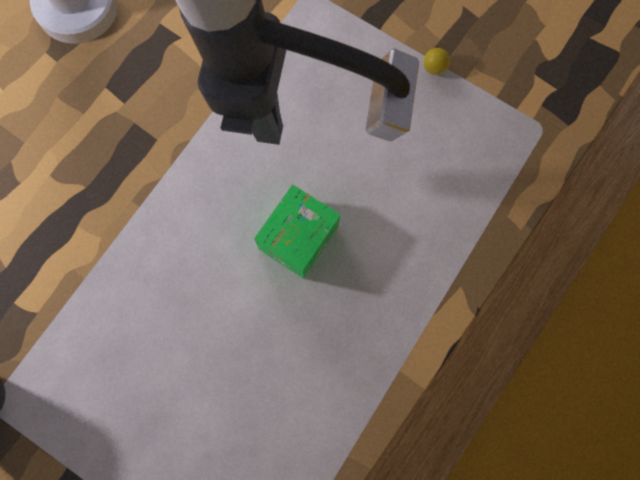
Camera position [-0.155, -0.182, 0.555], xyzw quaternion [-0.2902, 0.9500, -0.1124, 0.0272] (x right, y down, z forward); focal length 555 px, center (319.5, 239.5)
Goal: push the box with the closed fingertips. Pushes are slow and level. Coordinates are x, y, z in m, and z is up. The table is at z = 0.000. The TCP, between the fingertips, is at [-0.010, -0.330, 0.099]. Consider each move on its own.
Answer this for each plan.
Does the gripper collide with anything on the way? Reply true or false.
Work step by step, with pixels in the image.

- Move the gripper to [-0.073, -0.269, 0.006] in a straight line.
Path of the gripper's tip: [270, 134] to [293, 250]
Height above the table: 0.099 m to 0.006 m
After 0.068 m, a finger hits the box at [275, 208].
Answer: true

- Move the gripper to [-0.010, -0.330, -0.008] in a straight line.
Path of the gripper's tip: [270, 134] to [277, 175]
Height above the table: 0.099 m to -0.008 m
After 0.098 m, a finger hits the table at [268, 170].
Answer: true

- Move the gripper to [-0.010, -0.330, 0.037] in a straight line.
Path of the gripper's tip: [270, 134] to [274, 159]
Height above the table: 0.099 m to 0.037 m
Nothing is in the way.
Answer: false

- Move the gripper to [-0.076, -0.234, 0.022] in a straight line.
Path of the gripper's tip: [270, 134] to [274, 278]
Height above the table: 0.099 m to 0.022 m
After 0.091 m, a finger hits the box at [263, 228].
Answer: true
